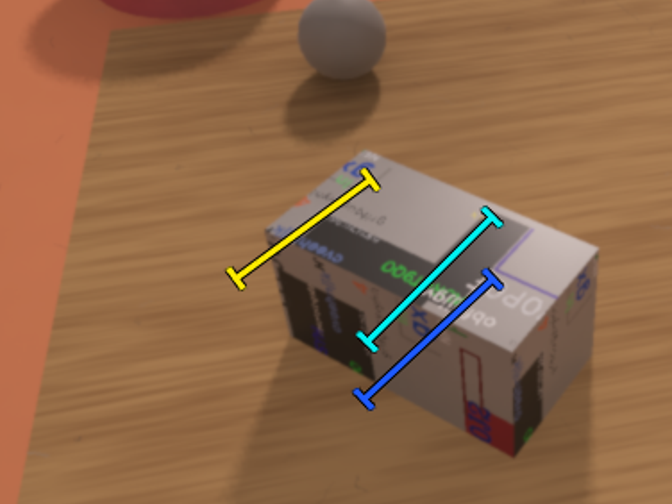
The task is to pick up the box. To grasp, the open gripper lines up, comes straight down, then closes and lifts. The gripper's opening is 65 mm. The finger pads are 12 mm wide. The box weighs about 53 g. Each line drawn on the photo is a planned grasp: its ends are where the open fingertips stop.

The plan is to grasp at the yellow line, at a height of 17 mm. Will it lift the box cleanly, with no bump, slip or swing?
No.
